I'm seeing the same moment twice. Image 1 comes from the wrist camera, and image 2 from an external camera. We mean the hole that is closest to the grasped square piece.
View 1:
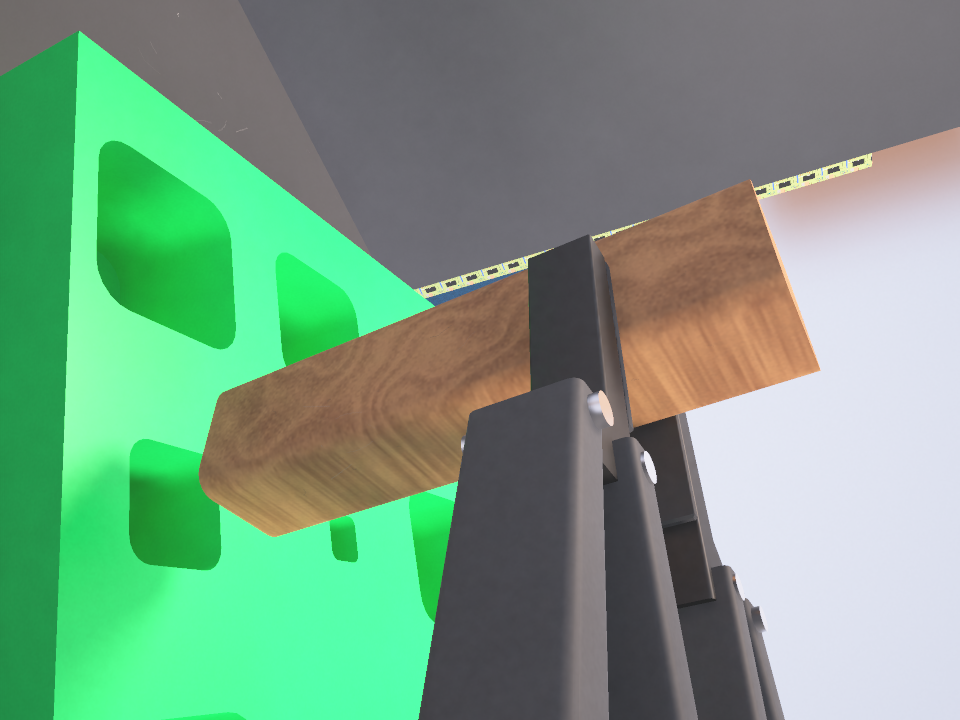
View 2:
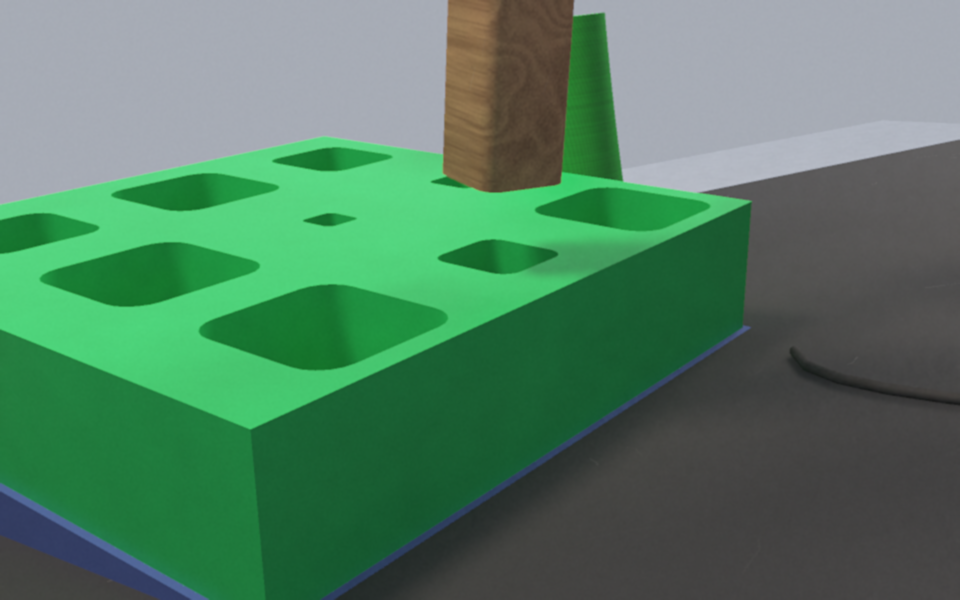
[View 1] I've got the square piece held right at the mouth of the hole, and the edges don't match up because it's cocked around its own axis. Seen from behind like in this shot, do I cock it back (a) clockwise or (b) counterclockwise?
b

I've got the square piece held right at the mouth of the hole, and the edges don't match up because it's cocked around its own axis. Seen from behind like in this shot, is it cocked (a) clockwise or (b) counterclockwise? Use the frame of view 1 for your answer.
a

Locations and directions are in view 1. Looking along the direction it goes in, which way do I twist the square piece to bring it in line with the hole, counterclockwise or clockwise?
Twist it 19° counterclockwise.

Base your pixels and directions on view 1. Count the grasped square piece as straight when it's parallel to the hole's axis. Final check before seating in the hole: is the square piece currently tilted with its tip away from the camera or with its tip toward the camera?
It is tilted with its tip 4° away from the camera.

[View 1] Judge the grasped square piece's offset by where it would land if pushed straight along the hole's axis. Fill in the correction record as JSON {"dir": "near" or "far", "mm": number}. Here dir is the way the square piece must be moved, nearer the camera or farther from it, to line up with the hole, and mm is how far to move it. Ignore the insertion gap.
{"dir": "far", "mm": 2.3}

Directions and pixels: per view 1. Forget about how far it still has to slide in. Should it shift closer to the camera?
No

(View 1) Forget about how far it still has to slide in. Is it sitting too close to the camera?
Yes

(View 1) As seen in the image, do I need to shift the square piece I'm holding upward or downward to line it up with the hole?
downward

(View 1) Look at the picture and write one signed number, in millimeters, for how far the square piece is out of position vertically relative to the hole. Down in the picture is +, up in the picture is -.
-4.1 mm
